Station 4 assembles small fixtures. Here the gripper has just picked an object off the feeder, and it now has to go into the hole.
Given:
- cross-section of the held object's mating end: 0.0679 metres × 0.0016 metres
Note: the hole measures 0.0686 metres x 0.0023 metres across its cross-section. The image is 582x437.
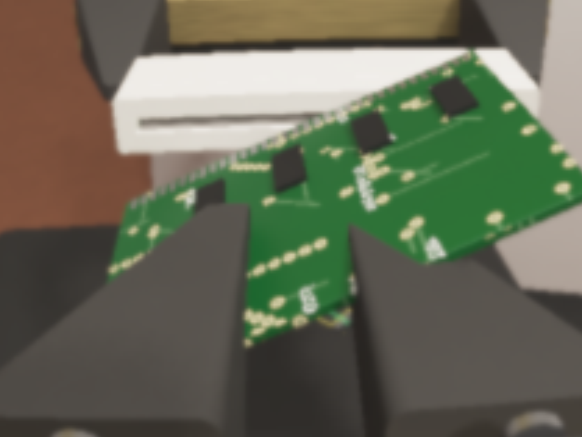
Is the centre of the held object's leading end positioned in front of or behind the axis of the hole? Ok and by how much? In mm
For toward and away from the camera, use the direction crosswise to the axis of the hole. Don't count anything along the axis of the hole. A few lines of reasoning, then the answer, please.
Leading end at (296, 129), hole at (329, 118)
Gap along the axis ≈ 1.9 mm
Pushed straight in, it lands at (296, 125)
Its miss has a component of 3.8 px away from the viewer
Scale that way ≈ 5.2 px/mm
Offset = 3.8 / 5.2 = 0.7 mm
Final answer: 0.7 mm behind
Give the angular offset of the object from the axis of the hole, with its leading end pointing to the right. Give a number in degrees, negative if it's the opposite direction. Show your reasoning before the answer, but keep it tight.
Leading end at (296, 129)
50 mm back along its center line: (326, 291)
If it were straight, that would be at (304, 292)
The difference has a component of 22.7 px to the right
At about 8.37 px/mm, that's 22.7 / 8.37 = 2.7 mm
Its tail end leans asin(2.7 / 50) = 3° that way, so its leading end points to the left
Final answer: -3
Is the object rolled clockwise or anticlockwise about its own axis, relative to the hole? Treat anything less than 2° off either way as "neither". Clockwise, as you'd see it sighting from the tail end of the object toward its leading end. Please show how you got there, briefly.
Across its leading end, its midline runs from (135, 202) to (467, 55)
Matched to the hole, that would run from (112, 140) to (476, 121)
So it's rolled about 23° anticlockwise
Final answer: anticlockwise
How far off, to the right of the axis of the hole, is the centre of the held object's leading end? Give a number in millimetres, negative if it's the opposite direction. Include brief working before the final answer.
Leading end at (296, 129), hole at (329, 118)
Gap along the axis ≈ 1.9 mm
Pushed straight in, it lands at (296, 125)
Its miss has a component of 32.8 px to the left
Scale that way ≈ 5.63 px/mm
Offset = 32.8 / 5.63 = 5.8 mm
Final answer: -5.8
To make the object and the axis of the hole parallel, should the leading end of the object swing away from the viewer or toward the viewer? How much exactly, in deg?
0°
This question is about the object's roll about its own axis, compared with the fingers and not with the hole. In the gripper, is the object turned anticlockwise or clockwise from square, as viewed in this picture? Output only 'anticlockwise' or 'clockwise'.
anticlockwise
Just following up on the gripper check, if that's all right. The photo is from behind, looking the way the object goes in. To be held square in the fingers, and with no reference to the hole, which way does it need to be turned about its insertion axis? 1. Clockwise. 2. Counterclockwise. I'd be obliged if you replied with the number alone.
1
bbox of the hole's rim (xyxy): [140, 109, 513, 131]
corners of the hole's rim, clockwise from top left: (140, 119), (513, 109), (512, 121), (141, 131)
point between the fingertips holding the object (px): (295, 211)
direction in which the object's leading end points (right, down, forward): [-0.13, -0.46, 0.88]
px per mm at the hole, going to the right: 5.6
